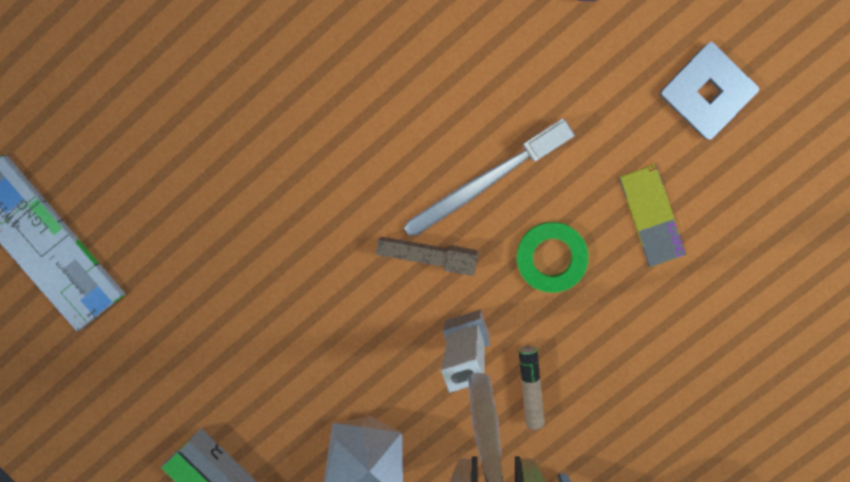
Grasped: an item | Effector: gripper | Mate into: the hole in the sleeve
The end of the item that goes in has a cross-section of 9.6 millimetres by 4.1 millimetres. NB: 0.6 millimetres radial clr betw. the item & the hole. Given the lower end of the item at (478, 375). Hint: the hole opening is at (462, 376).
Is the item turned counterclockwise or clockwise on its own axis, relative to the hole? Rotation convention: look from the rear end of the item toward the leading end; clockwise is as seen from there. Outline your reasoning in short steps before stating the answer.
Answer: Across its leading end, its midline runs from (471, 375) to (484, 375)
Matched to the hole, that would run from (472, 377) to (484, 373)
So it's rolled about 19° clockwise
=> Clockwise
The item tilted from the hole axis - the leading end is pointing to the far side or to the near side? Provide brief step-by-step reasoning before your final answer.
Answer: Leading end at (478, 375)
50 mm back along its center line: (488, 440)
If it were straight, that would be at (475, 454)
The difference has a component of 14.8 px to the near side
At about 2.76 px/mm, that's 14.8 / 2.76 = 5.4 mm
Its rear end leans asin(5.4 / 50) = 6° that way, so its leading end points to the far side
=> Far side
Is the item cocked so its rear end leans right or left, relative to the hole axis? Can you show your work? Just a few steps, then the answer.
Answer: Leading end at (478, 375)
50 mm back along its center line: (488, 440)
If it were straight, that would be at (475, 454)
The difference has a component of 11.5 px right
At about 2.95 px/mm, that's 11.5 / 2.95 = 3.9 mm
Its rear end leans asin(3.9 / 50) = 4° that way, so its leading end points left
=> Right
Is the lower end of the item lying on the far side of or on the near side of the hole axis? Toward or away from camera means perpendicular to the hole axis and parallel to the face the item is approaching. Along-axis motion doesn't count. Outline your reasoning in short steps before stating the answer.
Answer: Leading end at (478, 375), hole at (462, 376)
Gap along the axis ≈ 0.6 mm
Pushed straight in, it lands at (478, 374)
Its miss has a component of 2.8 px to the near side
Scale that way ≈ 2.12 px/mm
Offset = 2.8 / 2.12 = 1.3 mm
=> Near side
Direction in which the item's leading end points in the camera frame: [-0.07, 0.00, 1.00]
